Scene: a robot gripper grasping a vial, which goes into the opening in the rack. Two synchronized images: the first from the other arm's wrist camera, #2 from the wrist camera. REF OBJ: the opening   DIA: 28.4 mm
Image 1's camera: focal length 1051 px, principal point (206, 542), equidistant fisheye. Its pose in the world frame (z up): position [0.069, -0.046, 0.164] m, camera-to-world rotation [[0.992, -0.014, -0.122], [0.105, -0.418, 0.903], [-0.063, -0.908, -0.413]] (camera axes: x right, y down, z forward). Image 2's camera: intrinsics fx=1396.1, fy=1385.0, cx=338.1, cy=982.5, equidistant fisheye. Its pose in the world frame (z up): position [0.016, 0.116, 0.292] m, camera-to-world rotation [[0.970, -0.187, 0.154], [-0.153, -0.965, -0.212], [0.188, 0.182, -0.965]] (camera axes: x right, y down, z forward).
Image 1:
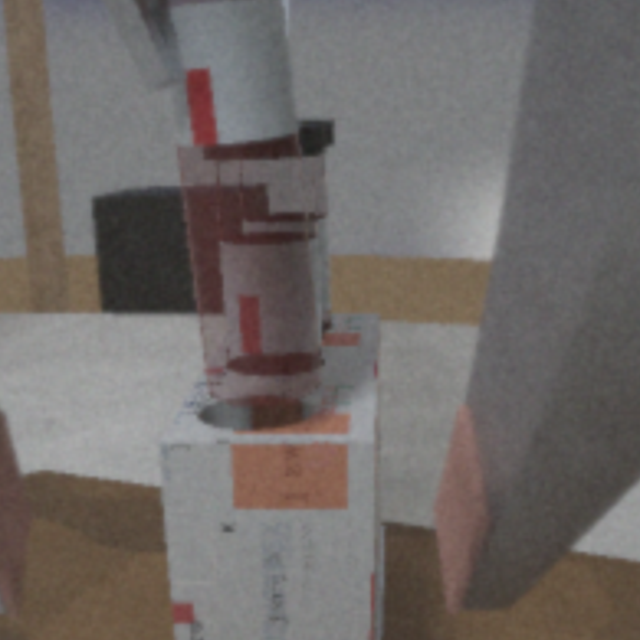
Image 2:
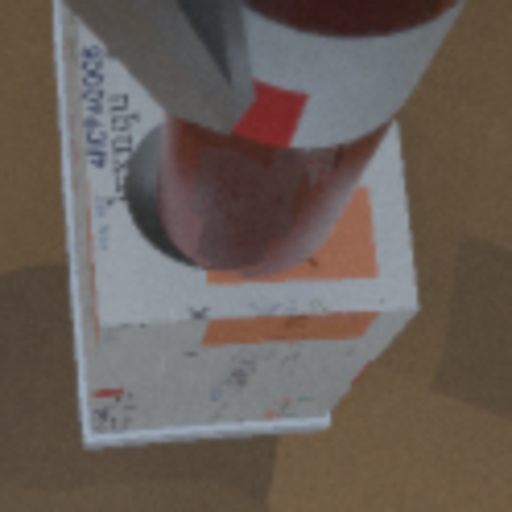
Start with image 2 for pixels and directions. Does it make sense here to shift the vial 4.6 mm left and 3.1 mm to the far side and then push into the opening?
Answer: Not yet. Tilt the vial's top 5° to the far side, pivoting on its lower end. Then make that move, and guide it straight in.
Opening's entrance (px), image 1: (255, 412)
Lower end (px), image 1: (265, 388)
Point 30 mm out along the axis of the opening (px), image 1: (249, 290)
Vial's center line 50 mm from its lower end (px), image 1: (242, 179)
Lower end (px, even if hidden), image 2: (247, 195)
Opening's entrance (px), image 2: (218, 187)
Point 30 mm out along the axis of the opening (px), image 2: (243, 106)
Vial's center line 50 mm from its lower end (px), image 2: (287, 71)
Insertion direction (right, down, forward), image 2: [-0.19, -0.18, 0.97]
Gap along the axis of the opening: 7.2 mm
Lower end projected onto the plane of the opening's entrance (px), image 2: (241, 212)
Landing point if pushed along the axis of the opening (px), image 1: (266, 417)
